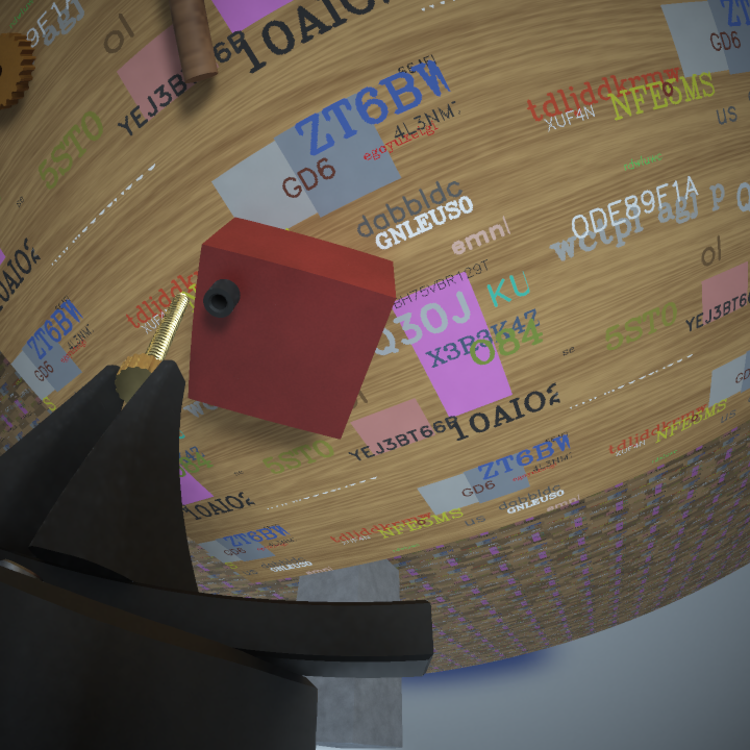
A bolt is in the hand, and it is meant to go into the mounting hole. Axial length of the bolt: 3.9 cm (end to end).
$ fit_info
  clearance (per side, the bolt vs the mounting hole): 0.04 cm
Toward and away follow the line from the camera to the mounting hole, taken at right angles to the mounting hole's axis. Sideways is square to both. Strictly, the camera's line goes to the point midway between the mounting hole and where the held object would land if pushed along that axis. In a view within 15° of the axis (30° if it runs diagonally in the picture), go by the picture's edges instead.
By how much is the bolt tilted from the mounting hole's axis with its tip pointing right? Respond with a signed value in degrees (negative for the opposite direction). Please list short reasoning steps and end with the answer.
Tip at (181, 300)
30 mm back along its center line: (151, 363)
If it were straight, that would be at (132, 359)
The difference has a component of 18.4 px right
At about 4.3 px/mm, that's 18.4 / 4.3 = 4.3 mm
Its tail end leans asin(4.3 / 30) = 8° that way, so its tip points left
Answer: -8
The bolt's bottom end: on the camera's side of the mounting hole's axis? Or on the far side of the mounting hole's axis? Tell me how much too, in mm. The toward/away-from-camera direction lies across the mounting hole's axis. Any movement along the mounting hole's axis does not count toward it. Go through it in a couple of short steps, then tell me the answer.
Tip at (181, 300), mounting hole at (218, 303)
Gap along the axis ≈ 20.2 mm
Pushed straight in, it lands at (206, 273)
Its miss has a component of 15.4 px towards the camera
Scale that way ≈ 2.59 px/mm
Offset = 15.4 / 2.59 = 5.9 mm
Answer: 5.9 mm to the camera's side
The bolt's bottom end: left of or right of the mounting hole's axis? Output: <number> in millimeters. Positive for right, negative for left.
-9.5
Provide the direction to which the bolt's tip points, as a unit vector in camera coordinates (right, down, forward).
[-0.15, -0.61, 0.78]
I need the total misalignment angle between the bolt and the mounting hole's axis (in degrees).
10
